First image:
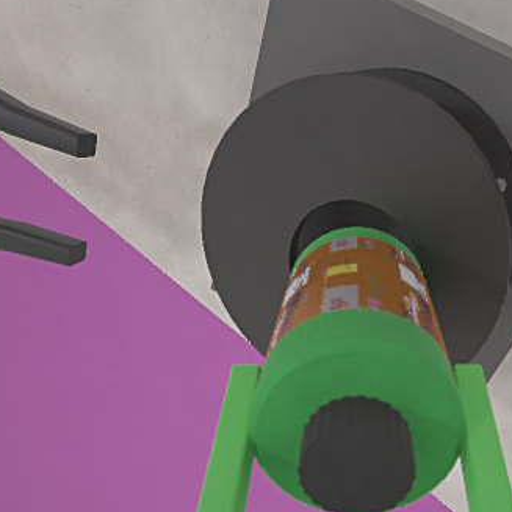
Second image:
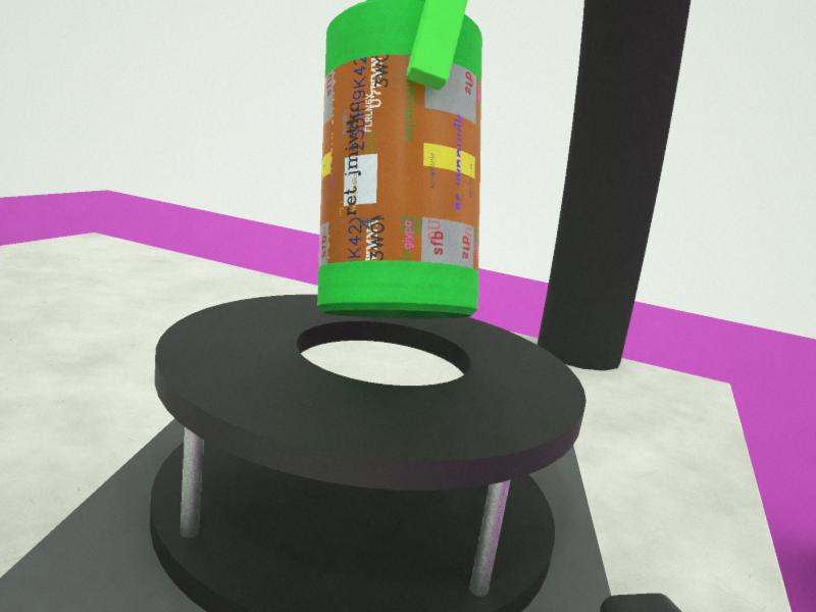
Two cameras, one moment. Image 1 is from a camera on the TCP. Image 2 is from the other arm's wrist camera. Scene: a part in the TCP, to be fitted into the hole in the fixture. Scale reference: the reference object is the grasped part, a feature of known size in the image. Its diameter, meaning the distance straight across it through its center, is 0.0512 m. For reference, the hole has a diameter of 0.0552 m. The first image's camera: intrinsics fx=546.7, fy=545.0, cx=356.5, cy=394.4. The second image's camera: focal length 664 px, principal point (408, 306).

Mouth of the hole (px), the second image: (384, 349)
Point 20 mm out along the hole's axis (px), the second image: (392, 288)
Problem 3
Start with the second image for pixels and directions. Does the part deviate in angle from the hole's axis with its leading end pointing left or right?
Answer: Right
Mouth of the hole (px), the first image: (352, 272)
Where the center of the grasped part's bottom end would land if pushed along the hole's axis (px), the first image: (366, 284)
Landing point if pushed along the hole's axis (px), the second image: (393, 343)
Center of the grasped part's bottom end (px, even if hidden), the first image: (356, 294)
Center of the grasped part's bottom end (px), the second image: (397, 314)
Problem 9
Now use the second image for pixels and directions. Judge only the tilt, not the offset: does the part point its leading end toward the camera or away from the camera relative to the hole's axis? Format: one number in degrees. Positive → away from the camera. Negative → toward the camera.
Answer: -20
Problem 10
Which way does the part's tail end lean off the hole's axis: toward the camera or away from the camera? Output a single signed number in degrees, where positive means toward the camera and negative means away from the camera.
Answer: -20
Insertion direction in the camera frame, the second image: [-0.13, 0.95, 0.27]
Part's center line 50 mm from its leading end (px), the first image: (356, 355)
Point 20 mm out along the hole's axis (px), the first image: (332, 290)
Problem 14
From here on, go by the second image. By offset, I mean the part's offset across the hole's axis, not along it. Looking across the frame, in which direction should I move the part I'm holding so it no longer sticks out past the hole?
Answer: To the left.
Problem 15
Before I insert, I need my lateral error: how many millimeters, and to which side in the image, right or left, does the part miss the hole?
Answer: 2.6 mm, right
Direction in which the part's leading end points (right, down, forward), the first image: [0.00, -0.53, 0.85]
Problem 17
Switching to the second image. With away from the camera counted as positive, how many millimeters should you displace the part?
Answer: -6.7 mm
